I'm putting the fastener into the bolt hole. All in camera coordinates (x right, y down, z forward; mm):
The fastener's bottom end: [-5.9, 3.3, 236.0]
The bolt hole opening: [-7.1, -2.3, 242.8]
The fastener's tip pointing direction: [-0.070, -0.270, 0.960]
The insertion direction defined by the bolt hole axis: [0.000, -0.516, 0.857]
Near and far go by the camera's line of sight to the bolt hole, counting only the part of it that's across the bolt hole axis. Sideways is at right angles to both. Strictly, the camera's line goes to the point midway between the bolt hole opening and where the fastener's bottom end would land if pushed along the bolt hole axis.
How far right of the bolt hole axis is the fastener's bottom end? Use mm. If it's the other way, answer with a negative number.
1
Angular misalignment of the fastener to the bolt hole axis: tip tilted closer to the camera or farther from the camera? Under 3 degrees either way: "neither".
Farther
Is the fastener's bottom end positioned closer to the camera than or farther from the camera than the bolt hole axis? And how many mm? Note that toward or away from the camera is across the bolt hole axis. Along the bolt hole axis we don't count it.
1 mm farther
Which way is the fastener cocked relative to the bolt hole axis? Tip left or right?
Left
